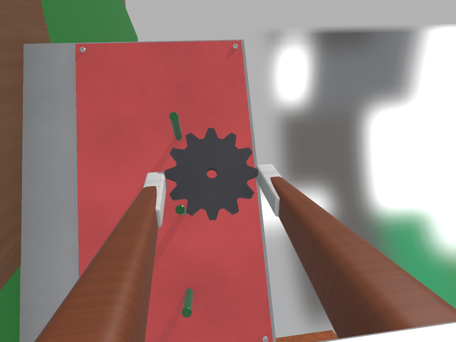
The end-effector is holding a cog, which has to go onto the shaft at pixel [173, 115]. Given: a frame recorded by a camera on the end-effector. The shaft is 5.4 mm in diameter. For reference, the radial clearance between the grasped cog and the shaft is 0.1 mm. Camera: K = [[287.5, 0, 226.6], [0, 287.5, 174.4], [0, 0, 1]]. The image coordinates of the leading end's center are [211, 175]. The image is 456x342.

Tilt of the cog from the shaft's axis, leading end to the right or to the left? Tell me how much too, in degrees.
2 deg right
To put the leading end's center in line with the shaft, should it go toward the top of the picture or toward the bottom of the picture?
up
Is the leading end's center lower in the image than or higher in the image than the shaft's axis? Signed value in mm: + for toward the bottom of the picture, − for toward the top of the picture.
+38
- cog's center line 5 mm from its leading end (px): [211, 173]
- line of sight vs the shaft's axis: 21 deg
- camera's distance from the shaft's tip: 17.8 cm
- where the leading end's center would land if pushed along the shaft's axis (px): [210, 178]
